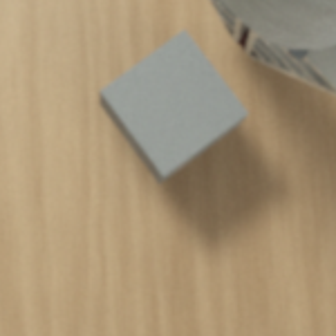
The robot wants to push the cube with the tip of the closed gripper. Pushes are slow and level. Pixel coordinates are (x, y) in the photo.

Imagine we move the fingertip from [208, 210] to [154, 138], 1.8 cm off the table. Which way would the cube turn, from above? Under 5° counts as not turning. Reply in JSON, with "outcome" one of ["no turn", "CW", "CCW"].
{"outcome": "CW"}
